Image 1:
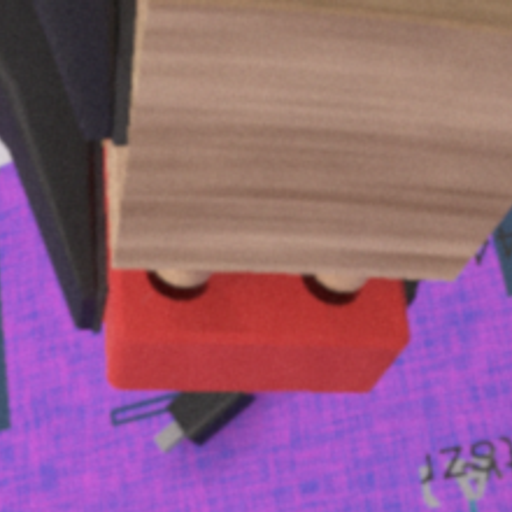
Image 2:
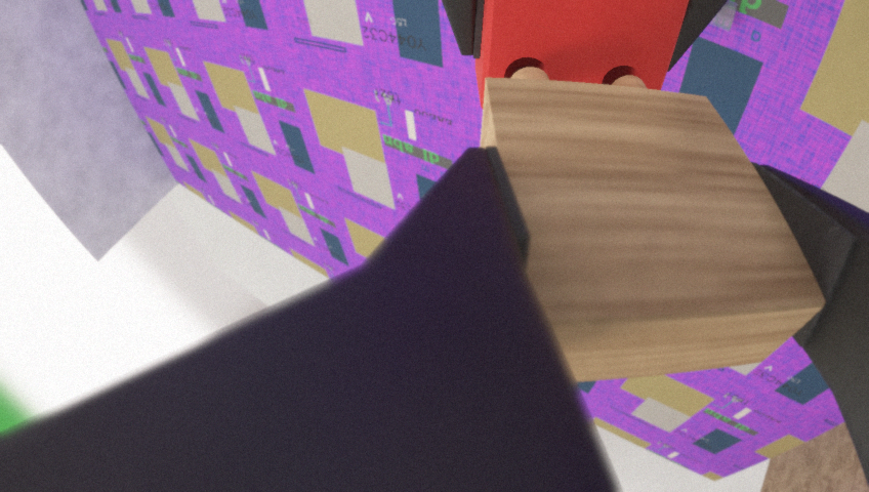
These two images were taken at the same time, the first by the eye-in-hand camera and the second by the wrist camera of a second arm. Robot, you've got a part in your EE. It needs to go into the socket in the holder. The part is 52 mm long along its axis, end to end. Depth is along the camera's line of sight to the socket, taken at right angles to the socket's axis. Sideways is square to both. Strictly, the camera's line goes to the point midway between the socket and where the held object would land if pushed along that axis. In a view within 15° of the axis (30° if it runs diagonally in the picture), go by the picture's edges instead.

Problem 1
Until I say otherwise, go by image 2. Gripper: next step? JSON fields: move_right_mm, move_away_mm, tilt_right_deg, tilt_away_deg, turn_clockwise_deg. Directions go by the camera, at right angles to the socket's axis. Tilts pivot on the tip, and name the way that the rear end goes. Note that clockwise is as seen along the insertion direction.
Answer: {"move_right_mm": -0.1, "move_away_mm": 0.0, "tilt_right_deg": 0, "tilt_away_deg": 0, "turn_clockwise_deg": 0}
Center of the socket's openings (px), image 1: [257, 273]
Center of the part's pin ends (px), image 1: [262, 262]
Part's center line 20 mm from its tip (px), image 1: [299, 170]
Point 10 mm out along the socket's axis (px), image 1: [274, 231]
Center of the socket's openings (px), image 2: [575, 79]
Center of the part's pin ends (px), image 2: [579, 86]
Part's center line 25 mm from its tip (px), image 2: [618, 178]
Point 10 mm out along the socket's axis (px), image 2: [588, 109]
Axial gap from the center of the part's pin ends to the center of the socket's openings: 0.003 m
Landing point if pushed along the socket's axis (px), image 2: [575, 79]
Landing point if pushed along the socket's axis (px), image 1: [258, 272]
